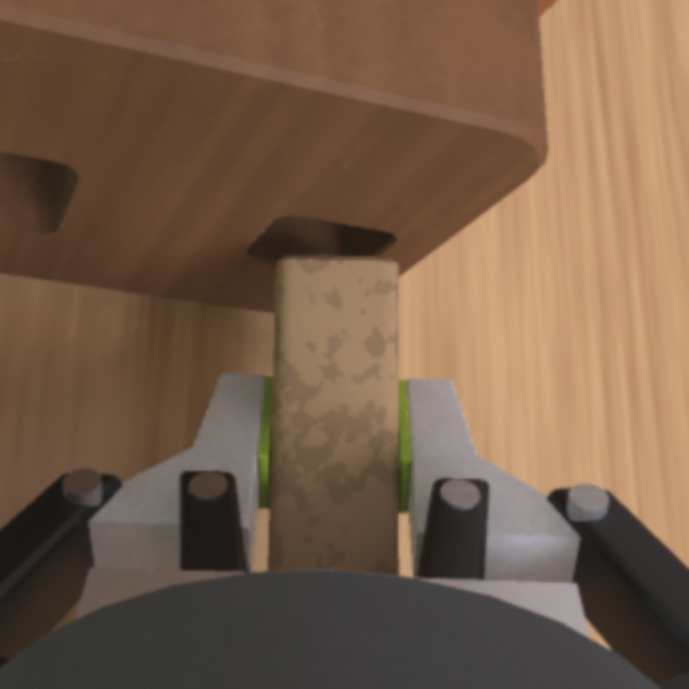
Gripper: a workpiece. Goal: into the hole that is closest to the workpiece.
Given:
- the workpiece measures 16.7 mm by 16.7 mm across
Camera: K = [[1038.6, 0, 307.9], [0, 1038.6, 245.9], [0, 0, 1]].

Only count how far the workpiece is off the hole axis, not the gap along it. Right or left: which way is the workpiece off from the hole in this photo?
It's off to the right.

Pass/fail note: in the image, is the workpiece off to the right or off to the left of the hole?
Off to the right

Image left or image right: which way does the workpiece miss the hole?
Image right

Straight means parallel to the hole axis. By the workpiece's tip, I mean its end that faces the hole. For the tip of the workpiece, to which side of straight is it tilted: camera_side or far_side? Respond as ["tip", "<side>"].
["tip", "camera_side"]

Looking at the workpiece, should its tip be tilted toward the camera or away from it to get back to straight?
away
